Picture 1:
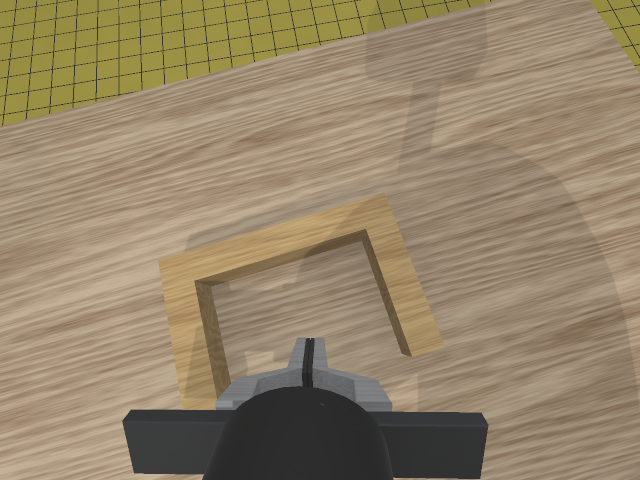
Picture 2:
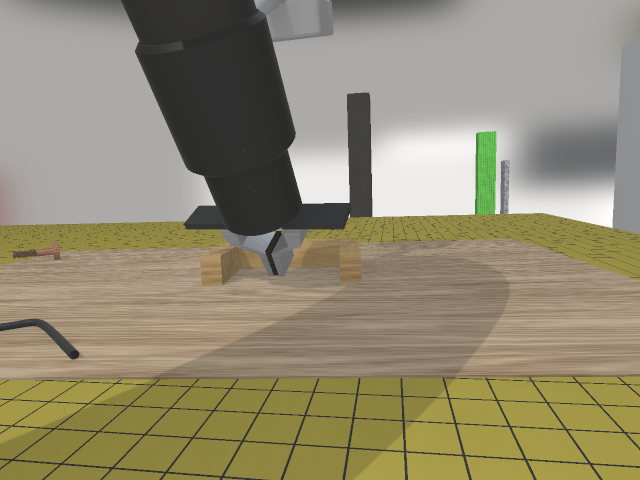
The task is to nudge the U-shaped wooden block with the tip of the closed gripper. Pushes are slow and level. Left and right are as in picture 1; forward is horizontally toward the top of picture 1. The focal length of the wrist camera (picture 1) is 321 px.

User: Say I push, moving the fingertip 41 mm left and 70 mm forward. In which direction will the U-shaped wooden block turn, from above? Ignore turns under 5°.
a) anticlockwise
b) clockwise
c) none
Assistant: b

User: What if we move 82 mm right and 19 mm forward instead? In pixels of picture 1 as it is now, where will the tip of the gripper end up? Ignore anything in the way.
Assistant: [478, 319]
